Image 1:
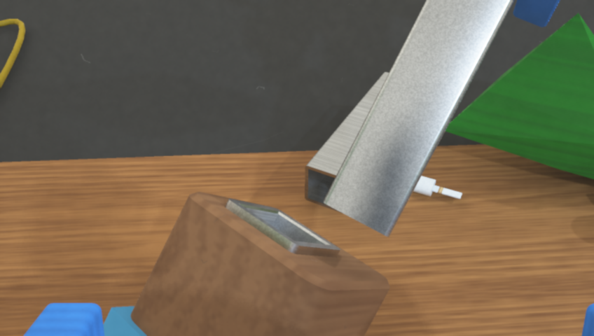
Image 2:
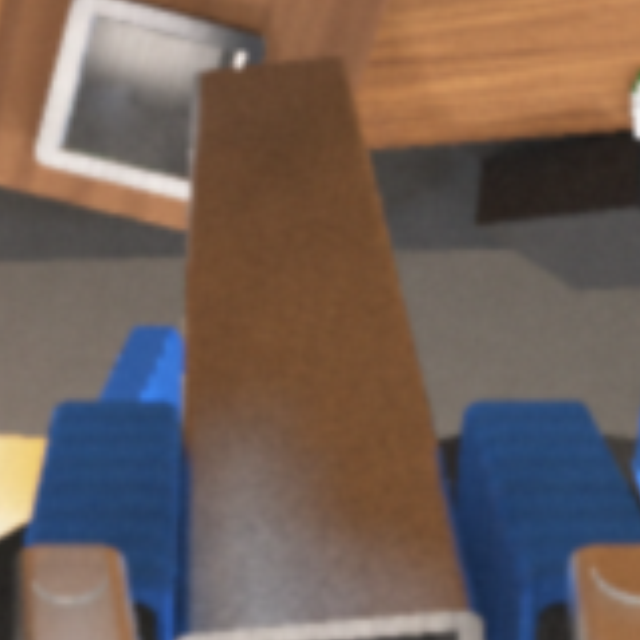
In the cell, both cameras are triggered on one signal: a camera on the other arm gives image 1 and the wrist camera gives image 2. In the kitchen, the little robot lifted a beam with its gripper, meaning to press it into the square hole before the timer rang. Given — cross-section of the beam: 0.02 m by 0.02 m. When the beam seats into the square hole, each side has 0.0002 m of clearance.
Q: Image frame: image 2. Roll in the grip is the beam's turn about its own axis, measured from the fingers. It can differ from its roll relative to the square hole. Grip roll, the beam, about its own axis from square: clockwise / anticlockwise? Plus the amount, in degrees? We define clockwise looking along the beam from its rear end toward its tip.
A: Anticlockwise, 6.9 degrees

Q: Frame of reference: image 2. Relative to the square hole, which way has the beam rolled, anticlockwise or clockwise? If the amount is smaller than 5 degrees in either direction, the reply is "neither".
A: Anticlockwise

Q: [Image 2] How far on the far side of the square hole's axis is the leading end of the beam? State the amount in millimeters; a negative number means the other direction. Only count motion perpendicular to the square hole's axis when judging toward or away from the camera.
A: -1.3
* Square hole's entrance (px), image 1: [285, 224]
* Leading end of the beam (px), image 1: [357, 216]
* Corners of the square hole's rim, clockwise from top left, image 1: [241, 204], [279, 212], [328, 244], [294, 239]
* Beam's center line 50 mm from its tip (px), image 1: [441, 56]
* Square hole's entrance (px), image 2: [148, 101]
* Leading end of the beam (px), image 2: [276, 132]
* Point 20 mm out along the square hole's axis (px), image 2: [141, 168]
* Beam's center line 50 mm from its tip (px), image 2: [299, 363]
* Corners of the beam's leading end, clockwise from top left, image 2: [191, 71], [346, 54], [357, 190], [209, 206]
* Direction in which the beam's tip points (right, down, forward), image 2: [0.00, -0.41, 0.91]
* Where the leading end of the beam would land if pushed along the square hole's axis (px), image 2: [272, 94]
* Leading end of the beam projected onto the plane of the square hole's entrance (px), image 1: [338, 253]

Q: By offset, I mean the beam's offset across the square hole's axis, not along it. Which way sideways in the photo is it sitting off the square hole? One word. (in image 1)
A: right

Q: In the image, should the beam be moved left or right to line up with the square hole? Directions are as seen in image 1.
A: Left
